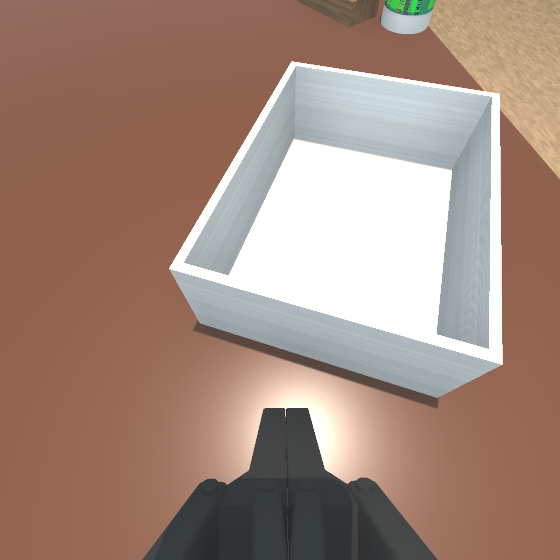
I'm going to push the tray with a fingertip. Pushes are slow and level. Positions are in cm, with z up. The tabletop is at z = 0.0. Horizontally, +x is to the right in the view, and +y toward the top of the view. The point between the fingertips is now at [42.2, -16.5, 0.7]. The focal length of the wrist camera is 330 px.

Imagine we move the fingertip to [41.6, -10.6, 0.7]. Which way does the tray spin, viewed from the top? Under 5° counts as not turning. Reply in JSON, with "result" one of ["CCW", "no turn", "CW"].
{"result": "CW"}

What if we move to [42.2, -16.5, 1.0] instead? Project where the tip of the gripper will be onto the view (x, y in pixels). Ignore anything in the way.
[286, 433]

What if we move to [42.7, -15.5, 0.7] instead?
[296, 408]

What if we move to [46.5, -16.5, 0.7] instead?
[391, 434]
